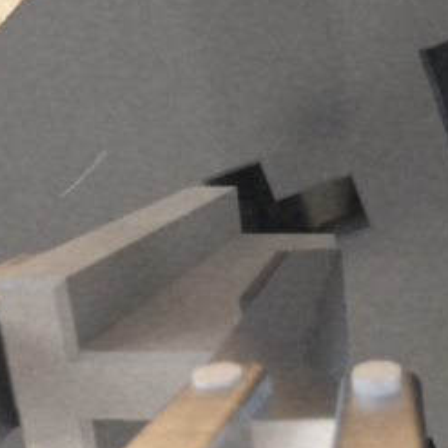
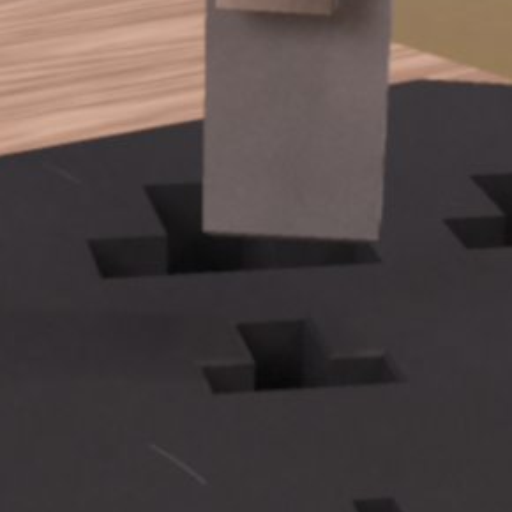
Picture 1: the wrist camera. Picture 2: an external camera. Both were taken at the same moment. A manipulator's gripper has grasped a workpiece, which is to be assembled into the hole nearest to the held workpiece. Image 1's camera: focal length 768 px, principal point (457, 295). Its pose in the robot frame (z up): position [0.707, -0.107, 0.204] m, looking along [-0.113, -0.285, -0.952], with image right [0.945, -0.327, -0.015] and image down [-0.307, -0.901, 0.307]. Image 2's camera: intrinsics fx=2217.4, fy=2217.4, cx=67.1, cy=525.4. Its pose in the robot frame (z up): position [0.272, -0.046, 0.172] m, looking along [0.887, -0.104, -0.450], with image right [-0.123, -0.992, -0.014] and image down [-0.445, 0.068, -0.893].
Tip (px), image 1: (268, 254)
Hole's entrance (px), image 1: (297, 223)
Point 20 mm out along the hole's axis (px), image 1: (278, 242)
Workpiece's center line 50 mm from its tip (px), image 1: (177, 336)
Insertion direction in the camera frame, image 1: [0.01, -0.31, 0.95]
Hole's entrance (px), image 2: (288, 350)
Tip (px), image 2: (297, 210)
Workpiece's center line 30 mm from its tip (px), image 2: (303, 50)
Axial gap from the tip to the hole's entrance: 0.0278 m
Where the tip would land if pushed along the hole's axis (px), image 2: (293, 351)
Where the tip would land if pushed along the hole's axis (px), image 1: (295, 227)
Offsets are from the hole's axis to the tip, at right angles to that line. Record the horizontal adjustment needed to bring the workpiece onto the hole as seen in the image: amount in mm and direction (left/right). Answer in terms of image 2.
0.9 mm left
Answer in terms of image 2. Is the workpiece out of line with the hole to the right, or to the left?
right
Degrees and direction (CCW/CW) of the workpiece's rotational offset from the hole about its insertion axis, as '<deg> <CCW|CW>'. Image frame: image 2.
18 CW
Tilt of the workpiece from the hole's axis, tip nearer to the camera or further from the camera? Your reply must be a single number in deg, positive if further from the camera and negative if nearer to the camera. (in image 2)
2
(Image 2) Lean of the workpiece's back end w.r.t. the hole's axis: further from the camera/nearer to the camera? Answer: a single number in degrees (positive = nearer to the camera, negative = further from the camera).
2
